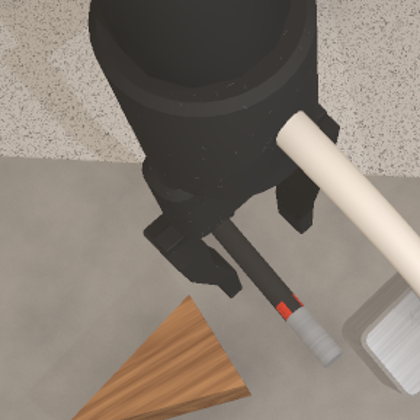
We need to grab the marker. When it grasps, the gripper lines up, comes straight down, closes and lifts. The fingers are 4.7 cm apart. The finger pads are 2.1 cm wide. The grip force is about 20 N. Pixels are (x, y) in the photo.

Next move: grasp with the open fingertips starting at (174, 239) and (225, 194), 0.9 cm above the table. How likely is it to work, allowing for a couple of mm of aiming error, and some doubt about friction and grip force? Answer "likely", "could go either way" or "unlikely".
could go either way
